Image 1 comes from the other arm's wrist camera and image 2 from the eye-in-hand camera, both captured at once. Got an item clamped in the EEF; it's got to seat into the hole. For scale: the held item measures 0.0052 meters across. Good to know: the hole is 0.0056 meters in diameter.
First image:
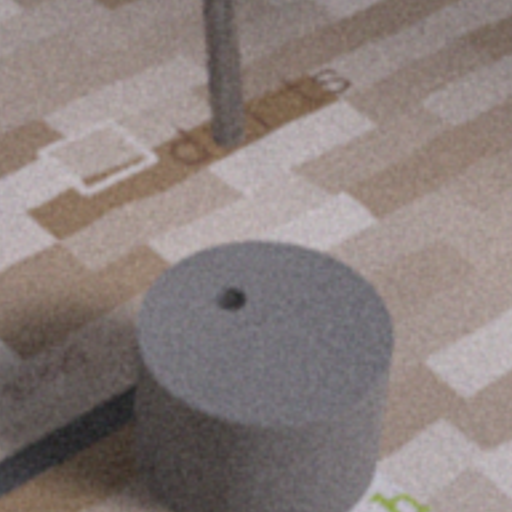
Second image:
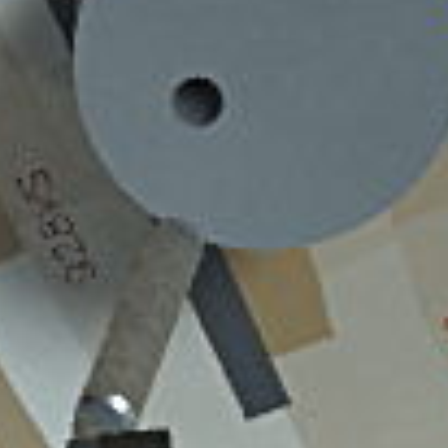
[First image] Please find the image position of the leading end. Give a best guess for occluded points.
[229, 141]
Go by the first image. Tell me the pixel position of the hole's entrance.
[229, 298]
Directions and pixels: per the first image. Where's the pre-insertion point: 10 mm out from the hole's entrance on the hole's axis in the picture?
[232, 253]
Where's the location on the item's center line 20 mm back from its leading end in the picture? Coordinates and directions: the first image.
[221, 24]
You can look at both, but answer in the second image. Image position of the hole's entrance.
[197, 102]
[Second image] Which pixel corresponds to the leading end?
[176, 240]
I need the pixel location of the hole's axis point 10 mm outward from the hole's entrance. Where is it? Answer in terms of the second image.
[201, 141]
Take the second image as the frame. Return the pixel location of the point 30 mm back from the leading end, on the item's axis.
[105, 420]
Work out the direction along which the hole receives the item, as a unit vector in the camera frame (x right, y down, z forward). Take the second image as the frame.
[-0.04, -0.65, 0.76]
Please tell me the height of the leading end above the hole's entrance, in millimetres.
31.0 mm
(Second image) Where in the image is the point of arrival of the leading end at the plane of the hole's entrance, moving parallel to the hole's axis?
[169, 107]
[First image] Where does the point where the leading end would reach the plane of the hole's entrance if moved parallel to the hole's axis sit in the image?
[221, 286]
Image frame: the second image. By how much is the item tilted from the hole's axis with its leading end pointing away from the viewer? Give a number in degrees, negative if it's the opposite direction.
-1
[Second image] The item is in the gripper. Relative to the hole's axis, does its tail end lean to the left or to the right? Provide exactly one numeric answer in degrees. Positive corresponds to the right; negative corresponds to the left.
-13
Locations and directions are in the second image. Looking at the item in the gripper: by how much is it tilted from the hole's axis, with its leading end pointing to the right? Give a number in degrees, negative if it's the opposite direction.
13
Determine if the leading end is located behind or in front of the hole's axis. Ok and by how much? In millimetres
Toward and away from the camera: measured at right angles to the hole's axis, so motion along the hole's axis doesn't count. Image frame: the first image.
behind, 2.7 mm
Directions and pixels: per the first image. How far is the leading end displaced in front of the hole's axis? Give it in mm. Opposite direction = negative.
-2.7
